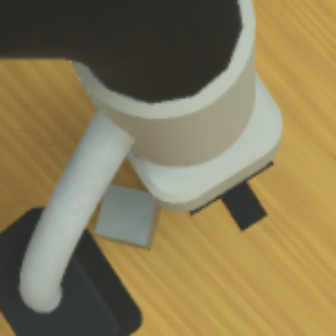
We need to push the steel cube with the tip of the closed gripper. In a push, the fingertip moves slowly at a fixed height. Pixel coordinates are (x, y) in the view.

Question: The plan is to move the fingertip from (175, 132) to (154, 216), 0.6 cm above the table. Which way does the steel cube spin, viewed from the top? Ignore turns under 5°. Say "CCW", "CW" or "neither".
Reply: CW
